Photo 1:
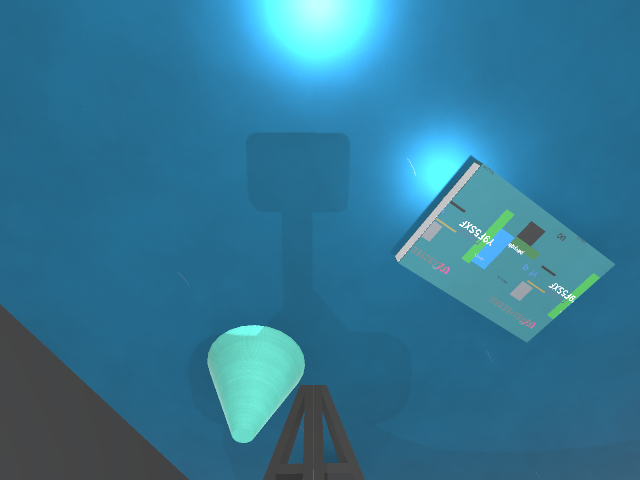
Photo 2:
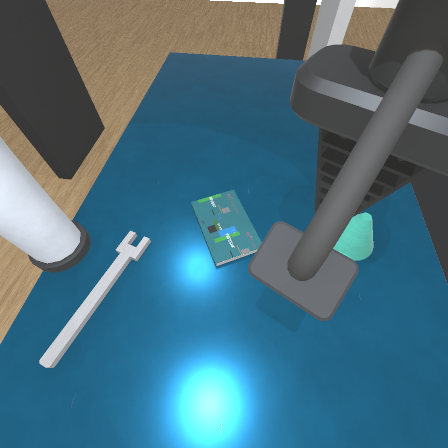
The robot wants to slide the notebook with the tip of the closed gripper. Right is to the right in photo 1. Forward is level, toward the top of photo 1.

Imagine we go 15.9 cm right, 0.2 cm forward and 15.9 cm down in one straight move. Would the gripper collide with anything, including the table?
Yes
